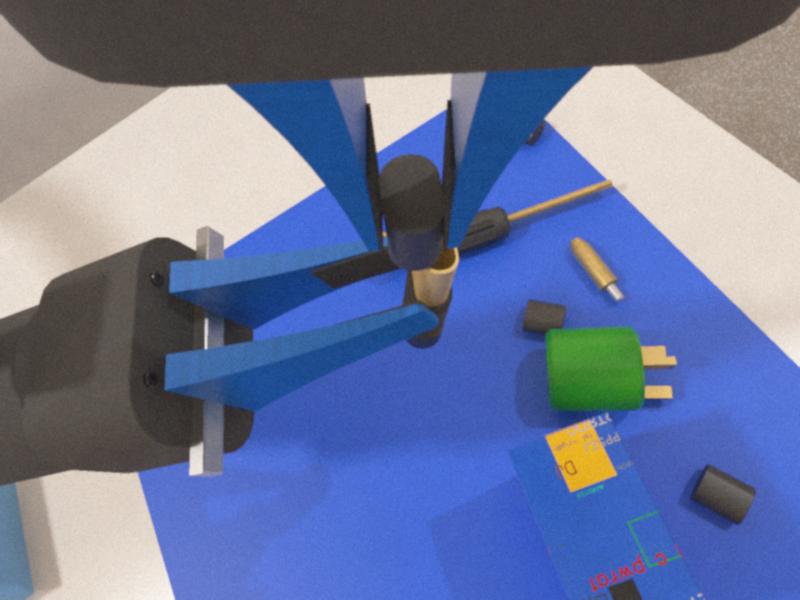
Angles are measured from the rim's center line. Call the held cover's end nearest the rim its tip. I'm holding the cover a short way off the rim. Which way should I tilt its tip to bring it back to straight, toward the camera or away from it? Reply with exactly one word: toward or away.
toward
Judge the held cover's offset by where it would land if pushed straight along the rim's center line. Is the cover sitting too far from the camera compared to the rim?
No
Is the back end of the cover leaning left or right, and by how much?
Left, 4°
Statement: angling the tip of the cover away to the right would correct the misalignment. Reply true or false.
false
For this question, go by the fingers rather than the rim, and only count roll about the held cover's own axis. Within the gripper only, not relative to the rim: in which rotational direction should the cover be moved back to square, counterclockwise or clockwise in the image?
Clockwise
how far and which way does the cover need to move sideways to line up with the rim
7 mm right
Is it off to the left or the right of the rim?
left
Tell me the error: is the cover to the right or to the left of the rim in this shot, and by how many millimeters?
To the left, 7 millimeters
